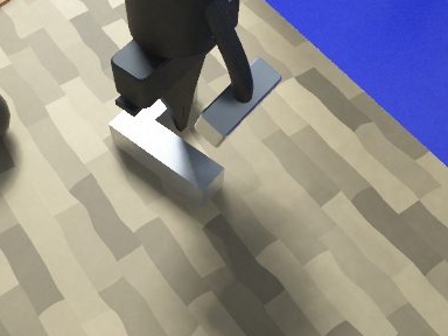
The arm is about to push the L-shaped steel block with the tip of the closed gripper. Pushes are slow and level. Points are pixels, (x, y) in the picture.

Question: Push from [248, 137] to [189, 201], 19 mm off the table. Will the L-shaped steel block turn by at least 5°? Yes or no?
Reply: Yes
